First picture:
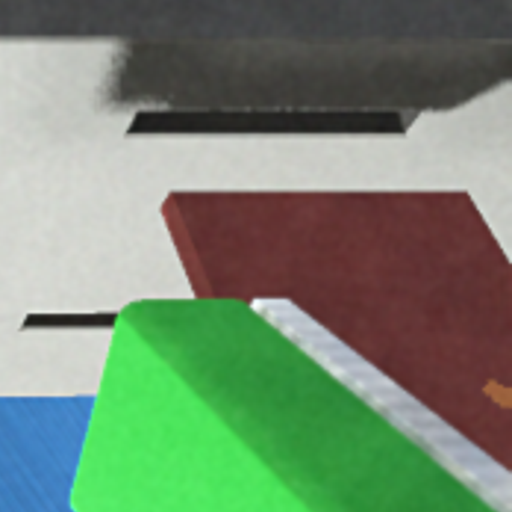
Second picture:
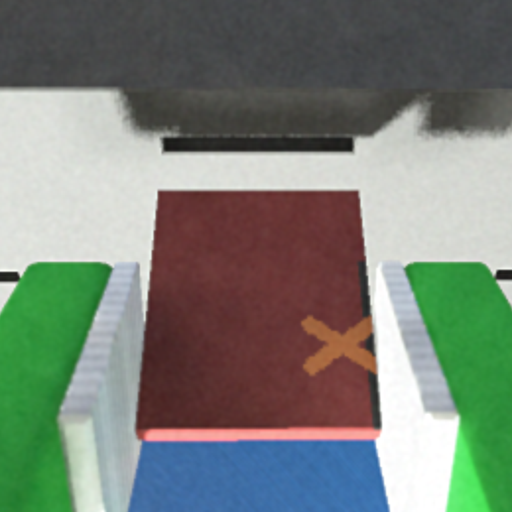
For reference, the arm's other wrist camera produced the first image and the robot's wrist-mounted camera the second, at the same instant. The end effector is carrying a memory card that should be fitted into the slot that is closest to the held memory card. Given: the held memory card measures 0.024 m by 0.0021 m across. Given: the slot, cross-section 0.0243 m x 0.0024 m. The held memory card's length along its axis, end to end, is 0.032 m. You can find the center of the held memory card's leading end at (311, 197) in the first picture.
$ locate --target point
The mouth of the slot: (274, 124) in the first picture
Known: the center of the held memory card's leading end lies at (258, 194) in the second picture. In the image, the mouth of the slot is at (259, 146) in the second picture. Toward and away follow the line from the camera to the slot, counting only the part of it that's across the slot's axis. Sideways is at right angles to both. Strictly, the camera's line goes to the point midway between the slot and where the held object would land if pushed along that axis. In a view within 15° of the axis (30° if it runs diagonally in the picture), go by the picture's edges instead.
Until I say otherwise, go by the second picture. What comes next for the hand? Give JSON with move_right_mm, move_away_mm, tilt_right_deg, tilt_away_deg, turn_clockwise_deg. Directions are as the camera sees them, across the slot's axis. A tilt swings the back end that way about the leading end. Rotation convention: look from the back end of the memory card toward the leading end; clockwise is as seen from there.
{"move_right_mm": 0.1, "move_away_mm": 0.1, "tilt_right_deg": 0, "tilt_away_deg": 0, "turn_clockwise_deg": 0}
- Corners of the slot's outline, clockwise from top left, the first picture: (138, 113), (423, 113), (406, 135), (126, 135)
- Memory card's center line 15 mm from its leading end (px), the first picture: (387, 348)
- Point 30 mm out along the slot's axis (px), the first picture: (427, 424)
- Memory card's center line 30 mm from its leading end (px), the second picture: (259, 417)
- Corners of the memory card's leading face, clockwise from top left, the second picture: (158, 188), (358, 188), (357, 200), (159, 200)
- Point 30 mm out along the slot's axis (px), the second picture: (260, 345)
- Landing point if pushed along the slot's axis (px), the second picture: (258, 145)
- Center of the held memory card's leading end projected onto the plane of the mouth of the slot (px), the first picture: (273, 124)
